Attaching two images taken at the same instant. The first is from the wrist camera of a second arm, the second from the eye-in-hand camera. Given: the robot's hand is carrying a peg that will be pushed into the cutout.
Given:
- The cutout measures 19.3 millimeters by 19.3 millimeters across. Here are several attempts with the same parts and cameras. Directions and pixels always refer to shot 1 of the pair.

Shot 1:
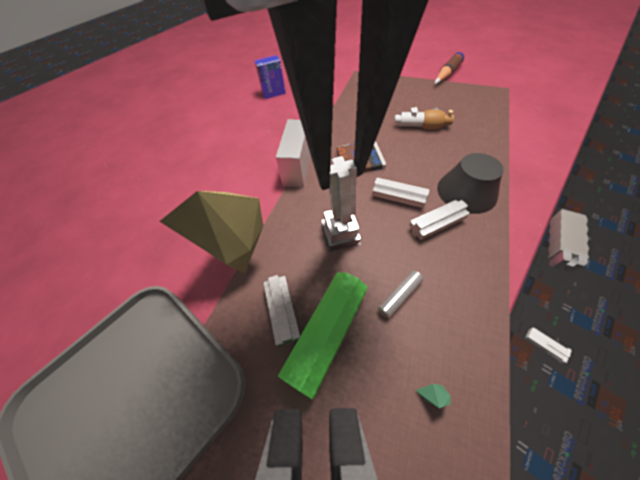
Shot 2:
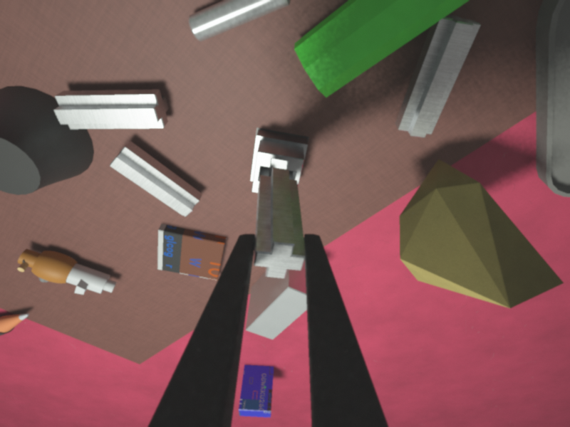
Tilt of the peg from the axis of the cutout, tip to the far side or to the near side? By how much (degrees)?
Near side, 1°
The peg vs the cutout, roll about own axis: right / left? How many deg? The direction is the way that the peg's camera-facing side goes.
0°
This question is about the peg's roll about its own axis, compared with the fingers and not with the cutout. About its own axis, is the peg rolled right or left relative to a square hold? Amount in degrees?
Left, 11°
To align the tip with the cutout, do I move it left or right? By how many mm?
Left, 2 mm
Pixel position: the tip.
[343, 214]
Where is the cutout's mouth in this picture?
[341, 220]
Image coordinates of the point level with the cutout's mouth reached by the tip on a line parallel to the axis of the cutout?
[342, 225]

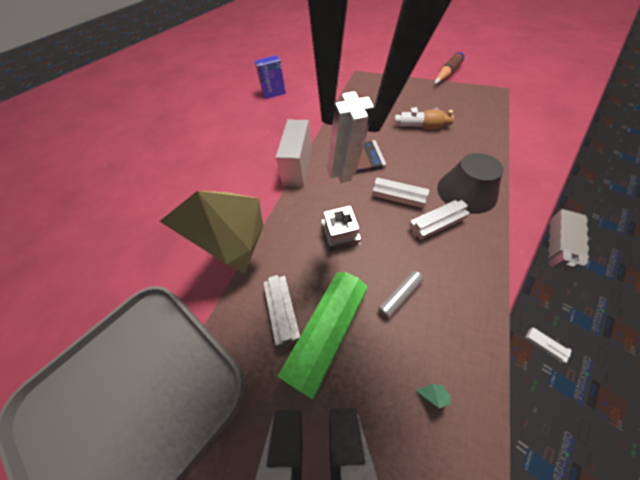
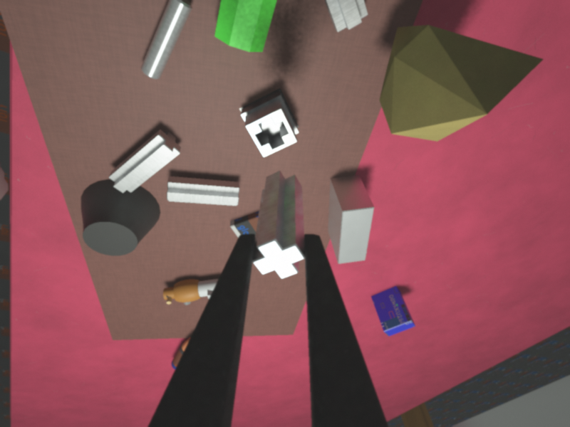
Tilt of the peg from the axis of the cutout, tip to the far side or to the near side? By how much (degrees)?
Far side, 4°
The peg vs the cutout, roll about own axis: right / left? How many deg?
Right, 3°
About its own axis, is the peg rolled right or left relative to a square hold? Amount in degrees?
Right, 28°
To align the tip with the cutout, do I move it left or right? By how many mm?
Right, 2 mm
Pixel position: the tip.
[341, 171]
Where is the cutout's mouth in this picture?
[341, 220]
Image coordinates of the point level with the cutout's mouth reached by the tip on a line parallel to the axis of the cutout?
[339, 219]

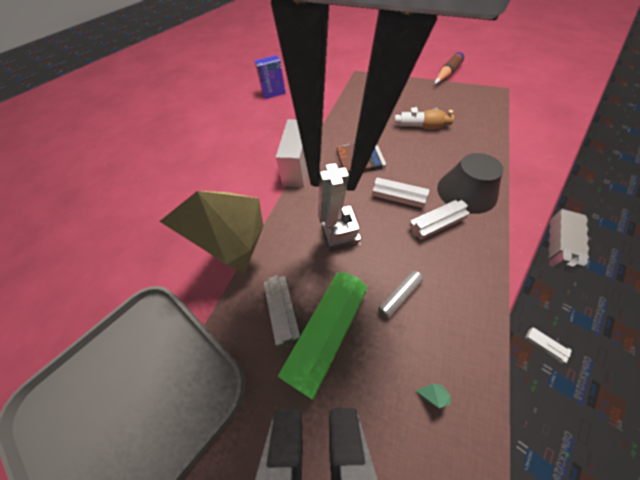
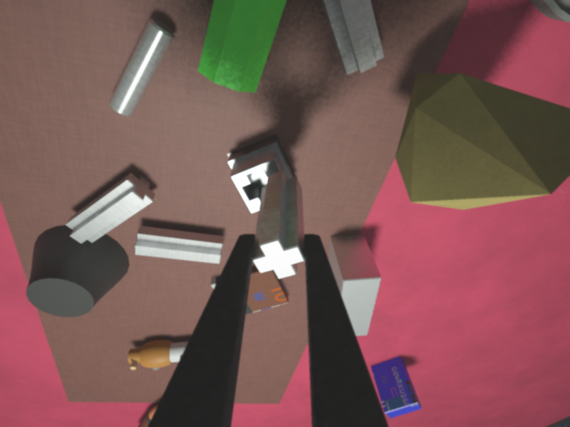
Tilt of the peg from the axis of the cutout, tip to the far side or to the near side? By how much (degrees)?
Near side, 1°
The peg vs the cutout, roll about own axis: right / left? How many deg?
0°
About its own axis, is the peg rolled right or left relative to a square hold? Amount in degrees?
Right, 21°
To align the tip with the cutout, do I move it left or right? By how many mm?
Right, 10 mm
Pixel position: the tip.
[329, 217]
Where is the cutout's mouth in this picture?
[341, 220]
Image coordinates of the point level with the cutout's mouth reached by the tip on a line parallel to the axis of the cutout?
[329, 223]
